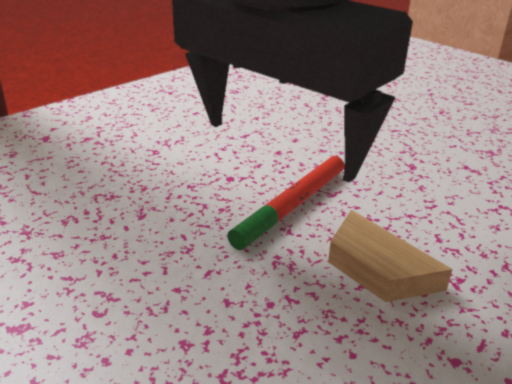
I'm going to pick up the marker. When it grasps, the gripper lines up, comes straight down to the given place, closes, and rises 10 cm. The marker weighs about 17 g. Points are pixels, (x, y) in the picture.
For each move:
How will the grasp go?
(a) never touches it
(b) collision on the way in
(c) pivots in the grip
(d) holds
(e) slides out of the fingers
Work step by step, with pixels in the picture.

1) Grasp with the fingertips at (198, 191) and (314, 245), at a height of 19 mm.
Way in: clear.
Between the pads: nothing. They close 2 mm short of it.
Answer: a
